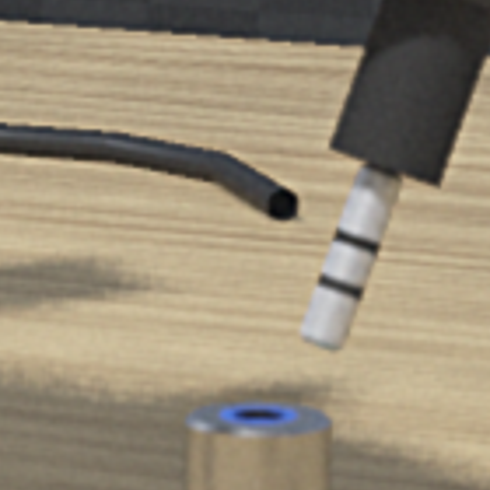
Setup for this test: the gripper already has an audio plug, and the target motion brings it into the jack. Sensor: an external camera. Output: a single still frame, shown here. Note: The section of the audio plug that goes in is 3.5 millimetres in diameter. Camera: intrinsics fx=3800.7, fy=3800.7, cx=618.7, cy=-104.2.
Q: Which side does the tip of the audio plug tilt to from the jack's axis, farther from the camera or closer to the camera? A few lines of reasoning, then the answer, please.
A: If it were straight, the audio plug would be seen about 79° from end-on
It's seen about 89° from end-on
Its upper end leans 89 - 79 = 10° farther from the camera, so its tip points closer to the camera
Answer: Closer
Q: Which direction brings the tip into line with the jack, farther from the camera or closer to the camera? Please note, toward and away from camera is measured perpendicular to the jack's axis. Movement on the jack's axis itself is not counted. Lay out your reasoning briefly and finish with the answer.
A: Tip at [319, 346], jack at [258, 415]
Gap along the axis ≈ 6.0 mm
Pushed straight in, it lands at [316, 427]
Its miss has a component of 10.5 px closer to the camera
Scale that way ≈ 2.83 px/mm
Offset = 10.5 / 2.83 = 3.7 mm
Answer: Farther
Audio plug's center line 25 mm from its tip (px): [433, 29]
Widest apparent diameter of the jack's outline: 54 px
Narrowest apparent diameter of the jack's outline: 11 px
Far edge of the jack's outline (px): [259, 409]
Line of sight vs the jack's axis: 78°
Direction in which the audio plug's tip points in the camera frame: [-0.33, 0.94, -0.11]
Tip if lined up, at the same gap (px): [261, 336]
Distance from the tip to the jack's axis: 5.7 mm
